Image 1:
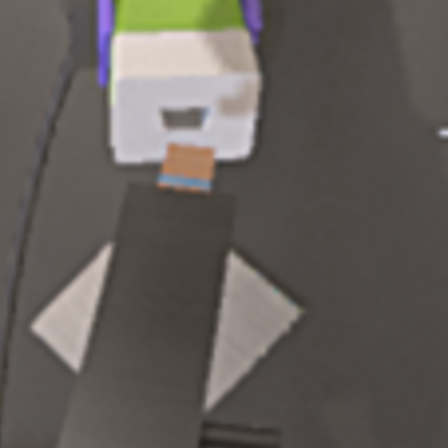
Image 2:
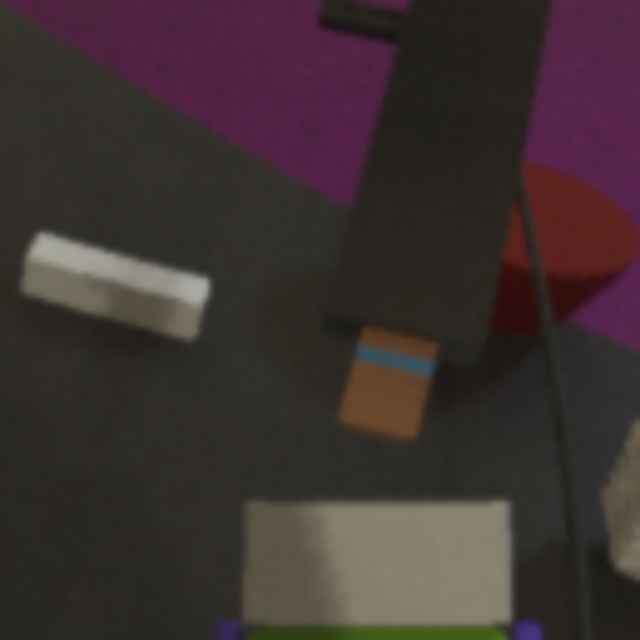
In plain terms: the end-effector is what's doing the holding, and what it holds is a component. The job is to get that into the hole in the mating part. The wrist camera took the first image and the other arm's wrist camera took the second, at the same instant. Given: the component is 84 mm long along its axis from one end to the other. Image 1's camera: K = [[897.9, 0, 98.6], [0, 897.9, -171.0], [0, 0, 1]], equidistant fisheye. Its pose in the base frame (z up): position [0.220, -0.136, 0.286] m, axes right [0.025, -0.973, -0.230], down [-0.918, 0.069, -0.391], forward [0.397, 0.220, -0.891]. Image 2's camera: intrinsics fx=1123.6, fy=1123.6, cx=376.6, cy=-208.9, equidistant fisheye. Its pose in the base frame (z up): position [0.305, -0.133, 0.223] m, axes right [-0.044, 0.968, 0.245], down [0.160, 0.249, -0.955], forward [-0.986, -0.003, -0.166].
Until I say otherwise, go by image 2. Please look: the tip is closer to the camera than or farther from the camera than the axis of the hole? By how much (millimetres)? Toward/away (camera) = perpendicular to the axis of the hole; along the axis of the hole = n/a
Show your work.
Image 2: tip at (375, 434), hole at (377, 509)
Image 1: tip at (191, 153), hole at (185, 119)
Let g be the gap along the axis, d the offset away from image 2's camera, and s the offset to the right in image 2
s ≈ -0.2 mm
In image 2 it looks 7.1 mm out along the axis: 1.0 g - 0.05 d = 7.1
In image 1 it looks 5.0 mm out along the axis: 0.7 g + 0.71 d - 0.11 s = 5.0
Solving: g = 7.1 mm, d = 0.0 mm
Final answer: 0.0 mm

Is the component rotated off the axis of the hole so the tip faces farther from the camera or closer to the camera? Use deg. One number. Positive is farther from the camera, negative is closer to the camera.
-6

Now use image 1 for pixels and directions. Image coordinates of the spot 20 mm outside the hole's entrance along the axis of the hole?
(200, 219)

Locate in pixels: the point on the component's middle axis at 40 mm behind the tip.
(140, 401)

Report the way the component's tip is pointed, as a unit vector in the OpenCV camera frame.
[0.21, -0.50, 0.84]

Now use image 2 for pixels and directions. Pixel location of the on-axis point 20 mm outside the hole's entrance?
(377, 299)

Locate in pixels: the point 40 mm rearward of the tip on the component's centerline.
(465, 71)

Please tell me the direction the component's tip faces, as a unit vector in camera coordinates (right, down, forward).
[-0.24, 0.69, -0.69]

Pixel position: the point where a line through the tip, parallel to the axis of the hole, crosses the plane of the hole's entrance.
(375, 509)

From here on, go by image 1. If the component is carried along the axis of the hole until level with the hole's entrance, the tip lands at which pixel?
(186, 120)
